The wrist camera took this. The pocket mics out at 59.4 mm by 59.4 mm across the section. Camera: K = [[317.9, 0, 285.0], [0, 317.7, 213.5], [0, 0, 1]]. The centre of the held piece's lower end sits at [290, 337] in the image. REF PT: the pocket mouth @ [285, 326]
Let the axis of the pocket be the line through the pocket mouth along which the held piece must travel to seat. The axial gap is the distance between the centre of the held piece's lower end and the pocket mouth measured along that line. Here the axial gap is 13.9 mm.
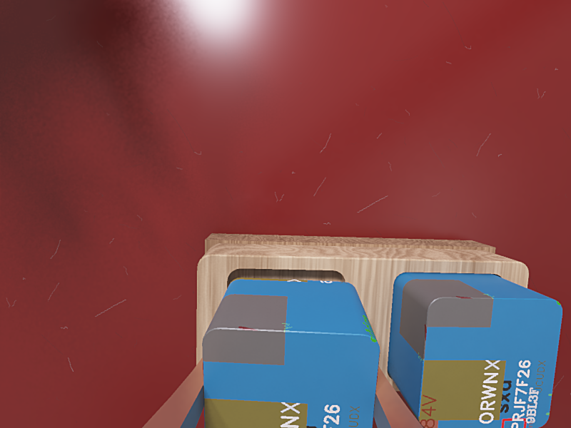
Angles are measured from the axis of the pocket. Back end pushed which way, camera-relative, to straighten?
Toward the camera.
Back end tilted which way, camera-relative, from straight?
Away from the camera.
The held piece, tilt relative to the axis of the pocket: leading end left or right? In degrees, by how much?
6.0° right
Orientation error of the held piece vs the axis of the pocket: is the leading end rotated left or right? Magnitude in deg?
6.0° right
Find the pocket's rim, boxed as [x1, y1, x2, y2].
[225, 268, 346, 381]
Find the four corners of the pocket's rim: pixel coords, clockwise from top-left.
[227, 268], [346, 270], [339, 381], [225, 381]
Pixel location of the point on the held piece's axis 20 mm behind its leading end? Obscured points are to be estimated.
[289, 366]
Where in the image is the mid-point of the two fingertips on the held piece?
[289, 361]
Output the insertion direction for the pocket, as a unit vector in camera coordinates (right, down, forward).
[-0.05, -0.10, 0.99]
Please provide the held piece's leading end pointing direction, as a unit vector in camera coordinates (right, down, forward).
[0.04, -0.21, 0.98]
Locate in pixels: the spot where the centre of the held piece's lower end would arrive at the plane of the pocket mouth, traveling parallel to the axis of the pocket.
[288, 324]
